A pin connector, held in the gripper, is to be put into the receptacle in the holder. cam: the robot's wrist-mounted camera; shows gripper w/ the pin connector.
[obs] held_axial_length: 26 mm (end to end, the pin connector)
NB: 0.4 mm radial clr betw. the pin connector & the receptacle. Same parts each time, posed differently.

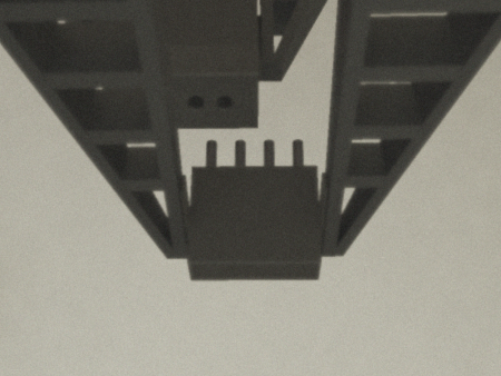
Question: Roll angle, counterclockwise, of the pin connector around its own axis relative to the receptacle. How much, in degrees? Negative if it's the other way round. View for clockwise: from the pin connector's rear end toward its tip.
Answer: 1
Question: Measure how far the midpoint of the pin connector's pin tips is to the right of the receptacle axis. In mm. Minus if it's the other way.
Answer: 13
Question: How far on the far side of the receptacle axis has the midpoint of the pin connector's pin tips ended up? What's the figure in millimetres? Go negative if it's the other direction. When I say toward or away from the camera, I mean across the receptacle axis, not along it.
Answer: 2
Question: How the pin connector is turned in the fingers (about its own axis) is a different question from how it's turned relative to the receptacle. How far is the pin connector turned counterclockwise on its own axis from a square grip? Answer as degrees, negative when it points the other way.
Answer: 0
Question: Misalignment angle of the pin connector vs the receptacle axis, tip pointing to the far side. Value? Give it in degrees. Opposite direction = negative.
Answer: -9
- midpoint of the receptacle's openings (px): x=182, y=103
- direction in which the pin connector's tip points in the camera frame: [0.01, -0.91, 0.42]
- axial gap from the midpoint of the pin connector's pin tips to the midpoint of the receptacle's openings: 7 mm

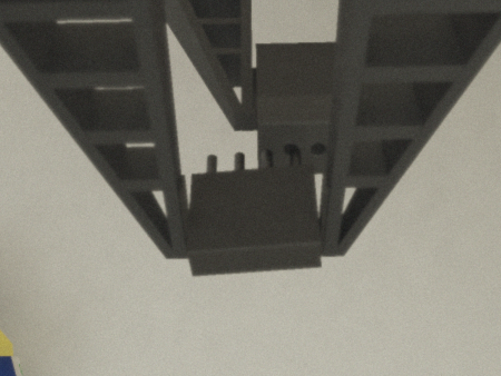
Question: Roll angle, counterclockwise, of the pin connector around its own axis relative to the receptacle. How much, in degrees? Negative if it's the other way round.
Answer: 5
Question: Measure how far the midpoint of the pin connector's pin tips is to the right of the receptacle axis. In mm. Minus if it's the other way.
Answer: -14
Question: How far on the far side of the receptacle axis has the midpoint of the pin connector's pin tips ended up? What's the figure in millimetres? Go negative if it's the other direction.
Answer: -2
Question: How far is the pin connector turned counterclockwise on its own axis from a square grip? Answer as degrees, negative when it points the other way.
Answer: 5
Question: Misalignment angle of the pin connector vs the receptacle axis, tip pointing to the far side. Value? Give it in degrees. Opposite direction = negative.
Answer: 0
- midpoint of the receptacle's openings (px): x=331, y=149
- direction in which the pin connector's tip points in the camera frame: [0.00, -0.79, 0.61]
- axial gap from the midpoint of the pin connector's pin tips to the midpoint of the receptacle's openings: 2 mm

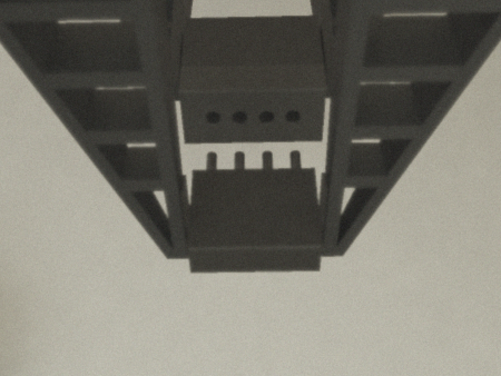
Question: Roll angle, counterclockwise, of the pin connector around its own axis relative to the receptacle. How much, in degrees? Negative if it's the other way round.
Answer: 0
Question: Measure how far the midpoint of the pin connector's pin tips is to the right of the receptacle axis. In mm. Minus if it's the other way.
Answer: 0
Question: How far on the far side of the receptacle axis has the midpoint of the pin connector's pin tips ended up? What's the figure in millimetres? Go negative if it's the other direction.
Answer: 0
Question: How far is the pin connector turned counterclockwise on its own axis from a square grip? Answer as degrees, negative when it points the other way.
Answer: 0
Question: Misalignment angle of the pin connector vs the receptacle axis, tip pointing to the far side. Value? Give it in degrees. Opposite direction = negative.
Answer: 0
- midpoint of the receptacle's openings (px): x=252, y=118
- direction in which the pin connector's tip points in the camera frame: [0.00, -0.79, 0.61]
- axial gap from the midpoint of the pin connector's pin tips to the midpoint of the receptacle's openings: 11 mm

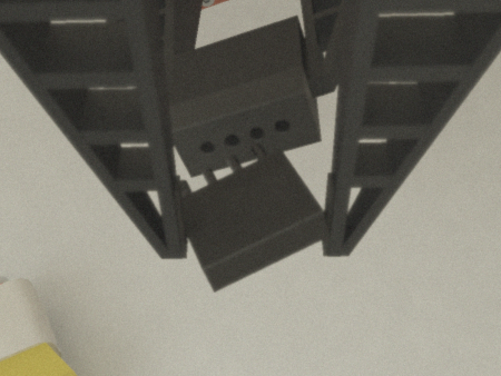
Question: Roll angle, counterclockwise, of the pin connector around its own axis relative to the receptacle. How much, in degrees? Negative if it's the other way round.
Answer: -2
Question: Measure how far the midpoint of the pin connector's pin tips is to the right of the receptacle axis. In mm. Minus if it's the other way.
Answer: -5
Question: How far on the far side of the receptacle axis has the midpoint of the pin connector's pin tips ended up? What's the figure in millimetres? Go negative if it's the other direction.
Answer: -1
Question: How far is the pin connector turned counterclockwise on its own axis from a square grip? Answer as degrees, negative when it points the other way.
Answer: 17
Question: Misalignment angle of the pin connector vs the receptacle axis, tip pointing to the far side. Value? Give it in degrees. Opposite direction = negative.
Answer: 7
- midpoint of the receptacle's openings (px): x=244, y=137
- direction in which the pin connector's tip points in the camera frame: [-0.32, -0.68, 0.66]
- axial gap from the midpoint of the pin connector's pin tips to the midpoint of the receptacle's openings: 9 mm

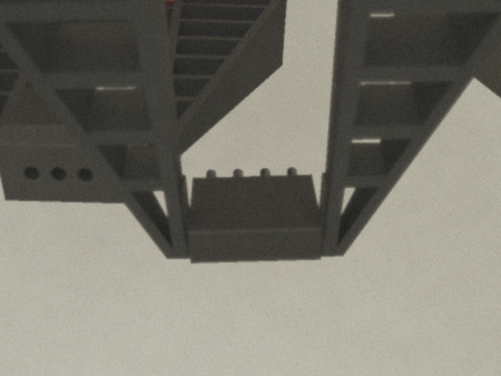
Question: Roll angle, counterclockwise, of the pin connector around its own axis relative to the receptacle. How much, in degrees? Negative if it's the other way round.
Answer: 3
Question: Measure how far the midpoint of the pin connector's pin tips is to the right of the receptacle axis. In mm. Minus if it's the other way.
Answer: 33
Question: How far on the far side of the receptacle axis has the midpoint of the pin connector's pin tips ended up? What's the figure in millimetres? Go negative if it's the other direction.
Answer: -8
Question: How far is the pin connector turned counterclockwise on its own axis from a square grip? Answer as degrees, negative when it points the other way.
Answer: 0
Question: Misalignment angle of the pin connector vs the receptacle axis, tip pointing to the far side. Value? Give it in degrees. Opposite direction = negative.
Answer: 2
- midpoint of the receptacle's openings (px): x=72, y=175
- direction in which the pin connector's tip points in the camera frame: [-0.02, -0.62, 0.79]
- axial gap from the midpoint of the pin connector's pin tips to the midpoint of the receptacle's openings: 0 mm

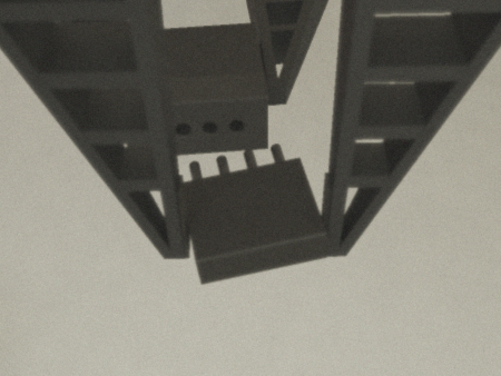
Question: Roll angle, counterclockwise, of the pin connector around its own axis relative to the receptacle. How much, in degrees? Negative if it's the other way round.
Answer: 5
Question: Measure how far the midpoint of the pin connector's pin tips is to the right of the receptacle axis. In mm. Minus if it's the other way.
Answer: 7
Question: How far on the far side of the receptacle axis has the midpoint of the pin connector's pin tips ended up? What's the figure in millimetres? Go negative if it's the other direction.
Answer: 0
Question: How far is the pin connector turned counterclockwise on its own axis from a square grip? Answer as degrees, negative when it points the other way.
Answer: 5
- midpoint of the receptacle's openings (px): x=196, y=129
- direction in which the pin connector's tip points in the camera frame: [-0.18, -0.78, 0.60]
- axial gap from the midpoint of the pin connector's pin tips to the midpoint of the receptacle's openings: 9 mm

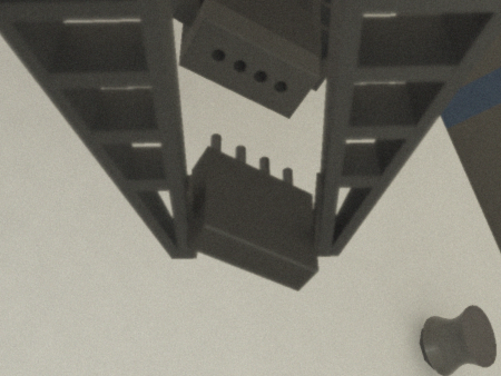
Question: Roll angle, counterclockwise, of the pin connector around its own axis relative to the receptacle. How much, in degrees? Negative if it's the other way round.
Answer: -1
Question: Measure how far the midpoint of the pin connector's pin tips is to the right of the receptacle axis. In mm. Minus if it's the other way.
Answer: 0
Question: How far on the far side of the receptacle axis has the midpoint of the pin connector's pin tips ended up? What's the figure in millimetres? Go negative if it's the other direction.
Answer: -2
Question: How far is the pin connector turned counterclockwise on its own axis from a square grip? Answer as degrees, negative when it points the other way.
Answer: -32
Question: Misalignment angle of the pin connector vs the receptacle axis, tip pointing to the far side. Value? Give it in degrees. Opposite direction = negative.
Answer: 0
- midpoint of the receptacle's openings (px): x=250, y=72
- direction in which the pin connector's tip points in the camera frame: [0.00, -0.79, 0.61]
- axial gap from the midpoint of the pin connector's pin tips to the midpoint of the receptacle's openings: 30 mm

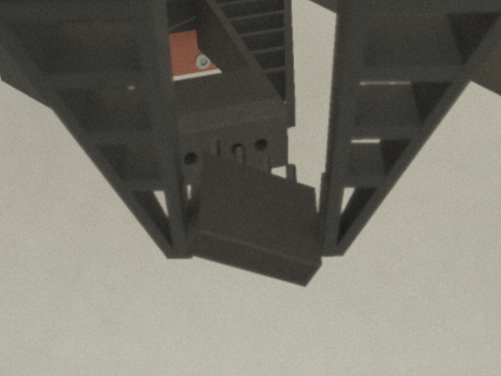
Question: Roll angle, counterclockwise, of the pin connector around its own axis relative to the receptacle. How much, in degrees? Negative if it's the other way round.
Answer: -24
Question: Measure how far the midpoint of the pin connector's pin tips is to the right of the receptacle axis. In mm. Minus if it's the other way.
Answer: 0
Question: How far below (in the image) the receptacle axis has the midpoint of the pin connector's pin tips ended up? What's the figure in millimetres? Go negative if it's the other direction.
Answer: -8
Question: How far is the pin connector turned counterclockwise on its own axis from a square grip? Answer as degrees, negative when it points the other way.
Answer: -24
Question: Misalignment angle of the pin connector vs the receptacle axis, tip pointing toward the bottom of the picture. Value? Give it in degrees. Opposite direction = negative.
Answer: -12
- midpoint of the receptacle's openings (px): x=226, y=152
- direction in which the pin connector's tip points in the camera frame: [0.00, -0.79, 0.61]
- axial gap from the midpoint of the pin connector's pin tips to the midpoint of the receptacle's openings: 17 mm
